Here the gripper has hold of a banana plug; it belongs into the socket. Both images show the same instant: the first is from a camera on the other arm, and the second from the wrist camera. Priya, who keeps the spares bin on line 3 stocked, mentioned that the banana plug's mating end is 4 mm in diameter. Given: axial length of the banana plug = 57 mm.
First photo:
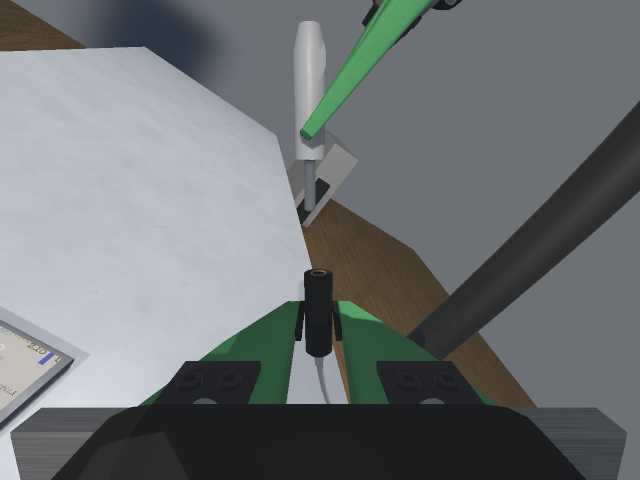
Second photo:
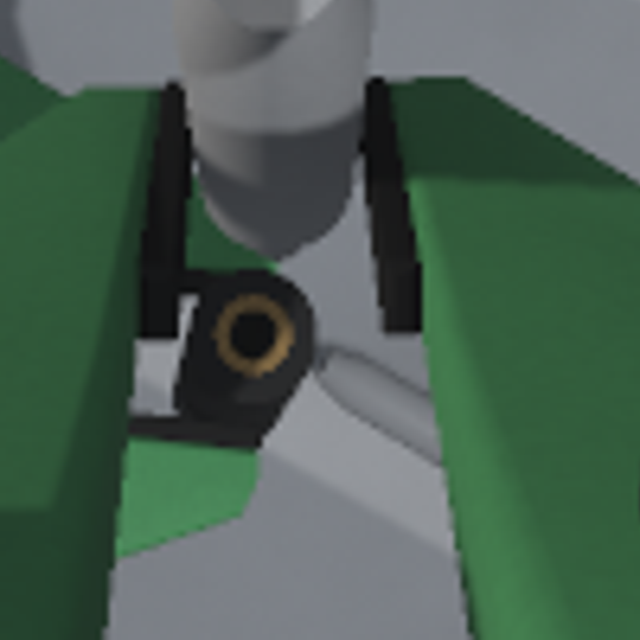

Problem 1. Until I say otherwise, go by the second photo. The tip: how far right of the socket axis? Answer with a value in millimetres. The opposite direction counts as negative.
0.0
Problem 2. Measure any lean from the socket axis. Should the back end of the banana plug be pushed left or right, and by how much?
Right, 5.4°
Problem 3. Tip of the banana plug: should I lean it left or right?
Left.
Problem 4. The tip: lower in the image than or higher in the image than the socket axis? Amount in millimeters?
2.9 mm higher
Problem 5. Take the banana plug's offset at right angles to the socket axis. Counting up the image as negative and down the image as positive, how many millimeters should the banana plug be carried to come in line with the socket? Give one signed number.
+2.9 mm
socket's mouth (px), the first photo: [318, 272]
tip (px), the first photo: [310, 210]
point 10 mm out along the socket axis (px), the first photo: [318, 247]
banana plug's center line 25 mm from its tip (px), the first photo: [309, 137]
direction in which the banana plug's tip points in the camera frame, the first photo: [-0.01, 0.95, 0.32]
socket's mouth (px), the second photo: [253, 334]
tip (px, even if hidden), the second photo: [278, 235]
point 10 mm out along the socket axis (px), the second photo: [263, 311]
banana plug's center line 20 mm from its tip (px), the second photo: [276, 165]
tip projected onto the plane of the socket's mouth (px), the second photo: [253, 299]
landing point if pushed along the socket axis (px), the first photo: [310, 273]
